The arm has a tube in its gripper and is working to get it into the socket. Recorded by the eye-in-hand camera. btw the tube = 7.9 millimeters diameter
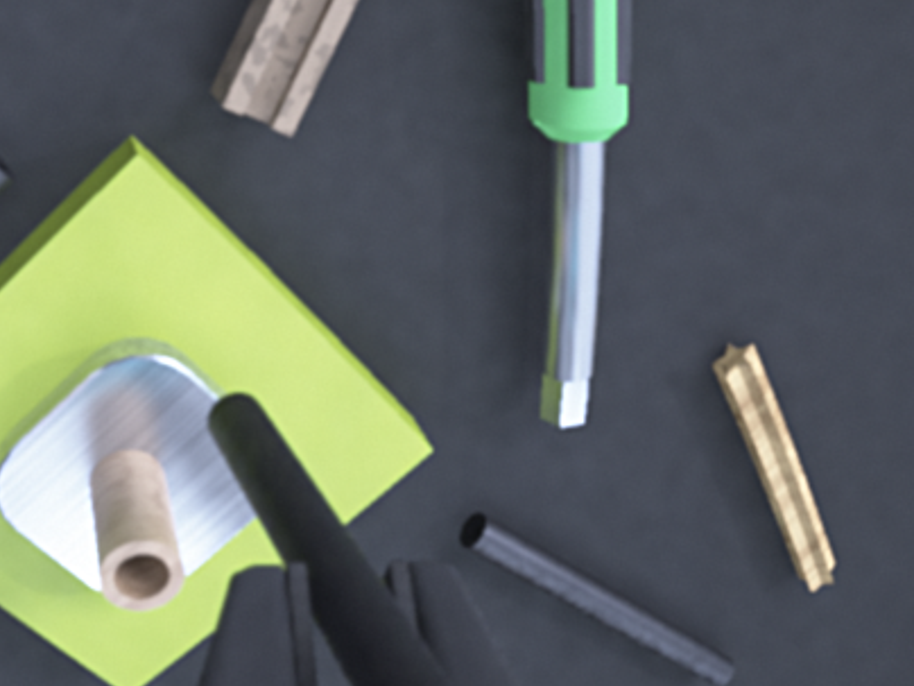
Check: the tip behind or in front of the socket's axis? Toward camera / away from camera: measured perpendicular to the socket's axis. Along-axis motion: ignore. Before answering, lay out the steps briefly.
Tip at (235, 419), socket at (141, 576)
Gap along the axis ≈ 4.7 mm
Pushed straight in, it lands at (229, 402)
Its miss has a component of 148.8 px toward the viewer
Scale that way ≈ 5.91 px/mm
Offset = 148.8 / 5.91 = 25.2 mm
Final answer: in front
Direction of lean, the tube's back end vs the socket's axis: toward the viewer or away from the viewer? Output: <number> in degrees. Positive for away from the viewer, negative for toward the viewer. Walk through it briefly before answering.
Tip at (235, 419)
50 mm back along its center line: (371, 639)
If it were straight, that would be at (321, 669)
The difference has a component of 14.0 px toward the viewer
At about 7.67 px/mm, that's 14.0 / 7.67 = 1.8 mm
Its back end leans asin(1.8 / 50) = 2° that way, so its tip points away from the viewer
Final answer: -2
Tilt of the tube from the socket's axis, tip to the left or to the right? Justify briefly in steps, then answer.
Tip at (235, 419)
50 mm back along its center line: (371, 639)
If it were straight, that would be at (321, 669)
The difference has a component of 55.0 px to the right
At about 10.42 px/mm, that's 55.0 / 10.42 = 5.3 mm
Its back end leans asin(5.3 / 50) = 6° that way, so its tip points to the left
Final answer: left
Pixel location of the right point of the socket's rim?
(169, 570)
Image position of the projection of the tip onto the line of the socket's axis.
(145, 596)
